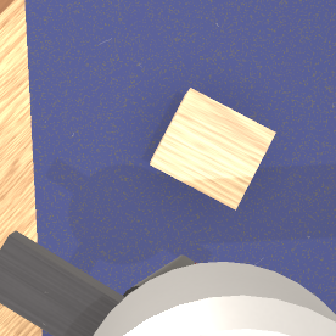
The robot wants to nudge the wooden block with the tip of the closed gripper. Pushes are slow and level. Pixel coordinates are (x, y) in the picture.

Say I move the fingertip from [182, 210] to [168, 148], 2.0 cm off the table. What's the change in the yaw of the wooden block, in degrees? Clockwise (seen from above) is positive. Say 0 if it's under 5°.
22
